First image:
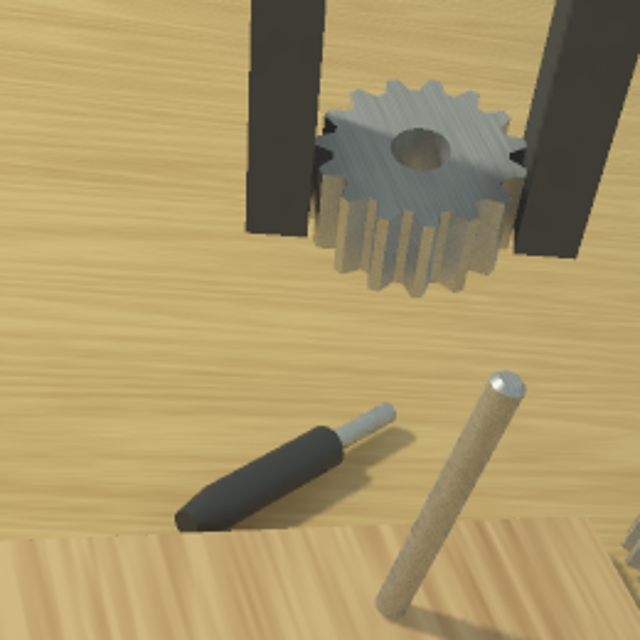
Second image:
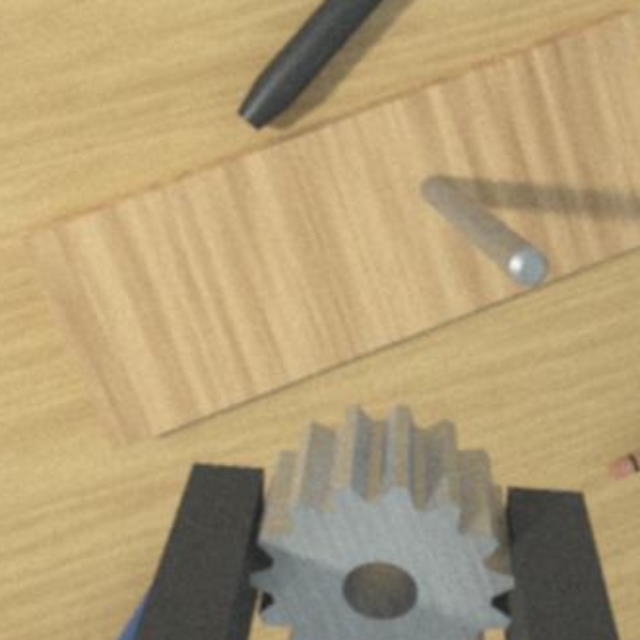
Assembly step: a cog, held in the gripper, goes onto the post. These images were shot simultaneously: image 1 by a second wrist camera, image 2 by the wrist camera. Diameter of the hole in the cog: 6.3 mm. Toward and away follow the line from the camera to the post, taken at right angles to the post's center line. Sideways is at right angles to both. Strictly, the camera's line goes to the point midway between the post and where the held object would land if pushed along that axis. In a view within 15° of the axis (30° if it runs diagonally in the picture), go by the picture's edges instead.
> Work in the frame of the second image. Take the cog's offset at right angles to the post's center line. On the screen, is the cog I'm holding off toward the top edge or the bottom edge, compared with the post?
bottom
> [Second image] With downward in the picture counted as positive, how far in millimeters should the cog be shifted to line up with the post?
-13.0 mm
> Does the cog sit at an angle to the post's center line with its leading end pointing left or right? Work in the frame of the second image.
Right
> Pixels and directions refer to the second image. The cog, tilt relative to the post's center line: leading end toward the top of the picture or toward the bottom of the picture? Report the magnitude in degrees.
Up, 10.9°
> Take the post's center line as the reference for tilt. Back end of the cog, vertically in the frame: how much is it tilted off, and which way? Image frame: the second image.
10.9°, down
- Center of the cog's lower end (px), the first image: [409, 222]
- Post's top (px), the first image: [511, 379]
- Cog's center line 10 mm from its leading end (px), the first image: [420, 152]
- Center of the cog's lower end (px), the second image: [384, 500]
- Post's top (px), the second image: [532, 269]
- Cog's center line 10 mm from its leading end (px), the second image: [380, 586]
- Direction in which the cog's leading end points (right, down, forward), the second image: [0.09, -0.35, 0.93]
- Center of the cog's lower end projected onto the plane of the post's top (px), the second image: [340, 379]
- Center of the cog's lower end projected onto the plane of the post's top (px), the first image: [333, 402]
